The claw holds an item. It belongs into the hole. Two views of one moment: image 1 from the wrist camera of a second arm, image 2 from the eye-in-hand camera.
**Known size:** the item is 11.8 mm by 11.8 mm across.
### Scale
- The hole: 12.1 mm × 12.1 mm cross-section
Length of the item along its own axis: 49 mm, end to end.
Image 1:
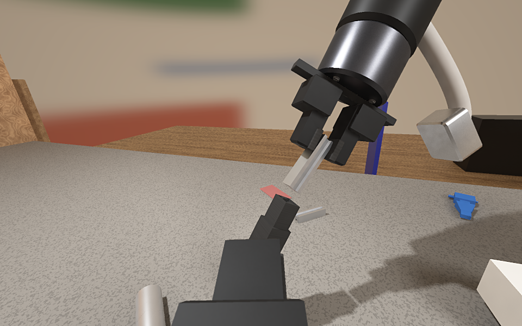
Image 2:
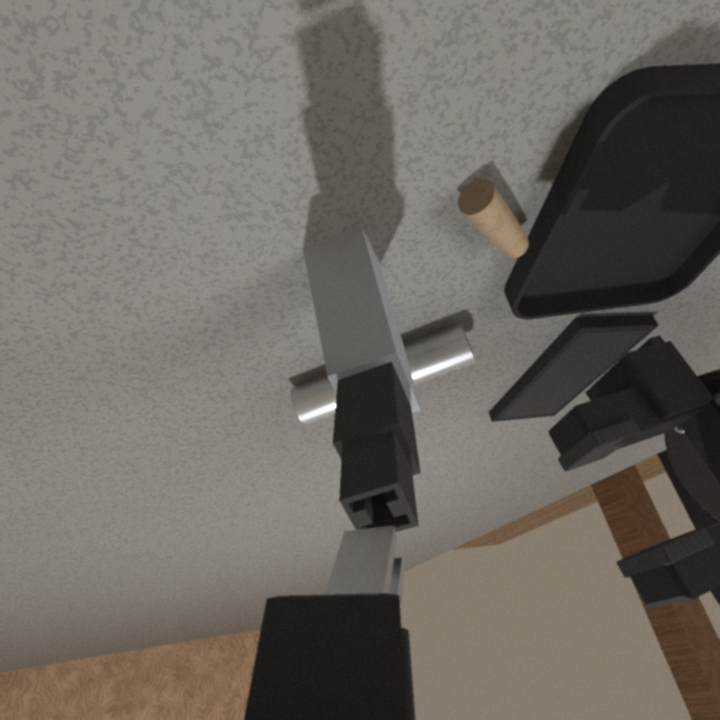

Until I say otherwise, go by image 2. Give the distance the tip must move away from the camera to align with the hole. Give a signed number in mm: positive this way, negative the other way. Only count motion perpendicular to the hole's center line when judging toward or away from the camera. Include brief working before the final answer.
Image 2: tip at (374, 550), hole at (379, 513)
Image 1: tip at (291, 187), hole at (287, 200)
Let g be the gap along the axis, d the offset away from image 2's camera, and s the offset to the right in image 2
s ≈ -1.4 mm
In image 2 it looks 8.2 mm out along the axis: 0.71 g + 0.71 d + 0.01 s = 8.2
In image 1 it looks 9.8 mm out along the axis: 0.98 g - 0.07 d - 0.17 s = 9.8
Solving: g = 9.9 mm, d = 1.7 mm
Final answer: -1.7
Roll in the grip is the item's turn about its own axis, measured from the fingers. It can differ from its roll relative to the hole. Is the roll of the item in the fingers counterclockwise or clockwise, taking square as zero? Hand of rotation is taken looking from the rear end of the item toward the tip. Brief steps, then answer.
Across its tip, its midline runs from (350, 552) to (399, 547)
Square in the fingers, that would run from (349, 547) to (400, 552)
So it's rolled about 13° counterclockwise
Final answer: counterclockwise
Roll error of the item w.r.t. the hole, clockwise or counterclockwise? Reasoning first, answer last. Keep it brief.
Across its tip, its midline runs from (350, 552) to (399, 547)
Matched to the hole, that would run from (351, 555) to (398, 544)
So it's rolled about 8° clockwise
Final answer: clockwise
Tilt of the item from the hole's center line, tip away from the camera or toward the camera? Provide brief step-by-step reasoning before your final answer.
Tip at (374, 550)
10 mm back along its center line: (368, 580)
If it were straight, that would be at (375, 587)
The difference has a component of 6.0 px toward the camera
At about 3.12 px/mm, that's 6.0 / 3.12 = 1.9 mm
Its rear end leans asin(1.9 / 10) = 11° that way, so its tip points away from the camera
Final answer: away
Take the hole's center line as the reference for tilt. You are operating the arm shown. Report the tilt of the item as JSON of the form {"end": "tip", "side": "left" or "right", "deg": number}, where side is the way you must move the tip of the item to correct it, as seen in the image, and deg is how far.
{"end": "tip", "side": "left", "deg": 9}
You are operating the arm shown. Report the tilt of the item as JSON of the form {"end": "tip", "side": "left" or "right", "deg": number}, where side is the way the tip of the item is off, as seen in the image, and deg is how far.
{"end": "tip", "side": "right", "deg": 9}
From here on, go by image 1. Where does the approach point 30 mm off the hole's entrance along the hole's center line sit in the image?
(305, 166)
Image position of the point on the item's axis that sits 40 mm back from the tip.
(318, 147)
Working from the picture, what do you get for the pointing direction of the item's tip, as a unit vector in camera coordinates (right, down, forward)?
[-0.58, 0.81, -0.11]
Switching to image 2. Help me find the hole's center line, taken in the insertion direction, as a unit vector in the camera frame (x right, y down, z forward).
[0.00, -0.49, 0.87]
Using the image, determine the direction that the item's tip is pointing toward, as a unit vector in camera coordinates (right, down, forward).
[0.15, -0.31, 0.94]
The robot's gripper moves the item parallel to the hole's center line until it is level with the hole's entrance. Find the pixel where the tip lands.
(373, 518)
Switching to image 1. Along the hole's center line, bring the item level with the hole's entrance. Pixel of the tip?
(285, 198)
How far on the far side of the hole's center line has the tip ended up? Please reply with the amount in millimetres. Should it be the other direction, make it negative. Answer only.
0.7
